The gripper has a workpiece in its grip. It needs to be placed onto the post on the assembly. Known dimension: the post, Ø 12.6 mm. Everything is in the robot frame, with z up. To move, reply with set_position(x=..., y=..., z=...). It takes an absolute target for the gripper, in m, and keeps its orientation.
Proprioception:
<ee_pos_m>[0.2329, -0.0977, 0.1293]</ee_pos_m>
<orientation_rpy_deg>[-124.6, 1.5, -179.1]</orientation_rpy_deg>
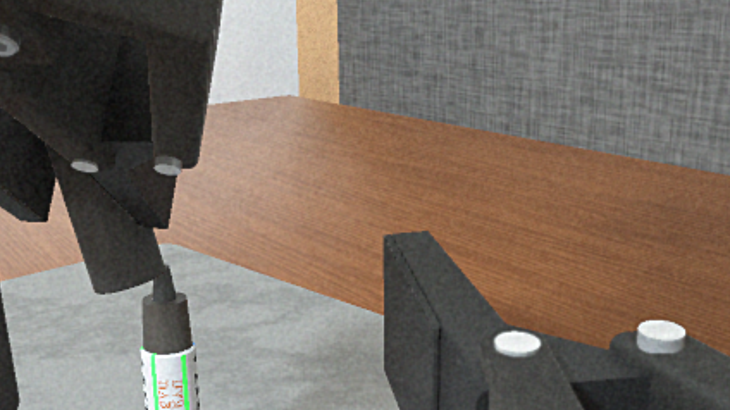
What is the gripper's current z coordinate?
0.1293
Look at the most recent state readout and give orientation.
[-124.6, 1.5, -179.1]
